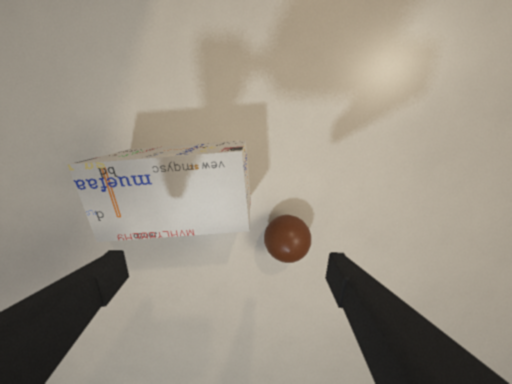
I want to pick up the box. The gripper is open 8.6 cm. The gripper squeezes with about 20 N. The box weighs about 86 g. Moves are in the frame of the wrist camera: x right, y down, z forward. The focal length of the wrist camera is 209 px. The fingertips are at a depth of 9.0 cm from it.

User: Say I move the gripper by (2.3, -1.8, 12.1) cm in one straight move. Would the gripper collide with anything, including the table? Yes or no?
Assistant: Yes

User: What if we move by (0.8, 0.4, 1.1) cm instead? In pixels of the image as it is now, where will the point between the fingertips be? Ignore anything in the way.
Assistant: (247, 265)

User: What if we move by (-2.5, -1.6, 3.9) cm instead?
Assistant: (196, 217)

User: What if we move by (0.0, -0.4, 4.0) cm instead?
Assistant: (236, 235)

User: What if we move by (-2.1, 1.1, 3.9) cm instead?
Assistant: (202, 260)
